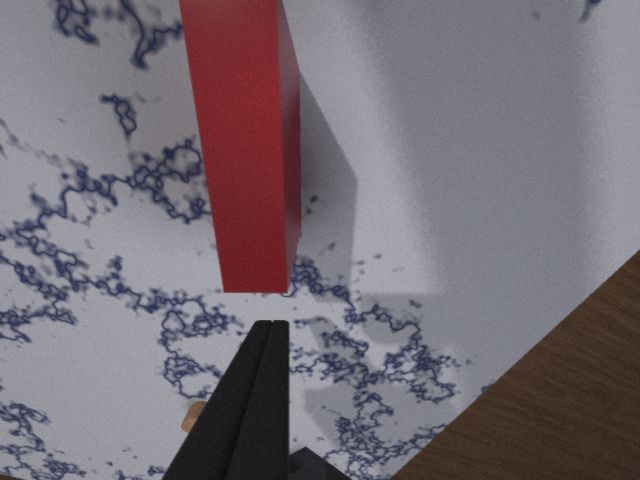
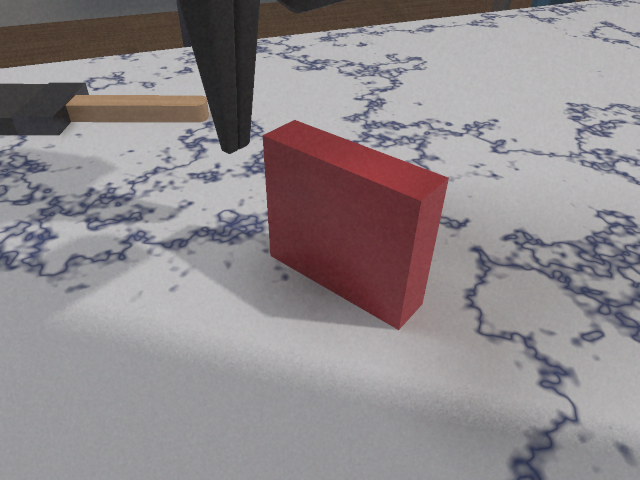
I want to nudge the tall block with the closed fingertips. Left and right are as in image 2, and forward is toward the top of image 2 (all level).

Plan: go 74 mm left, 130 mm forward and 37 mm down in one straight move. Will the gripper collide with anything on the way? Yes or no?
Yes
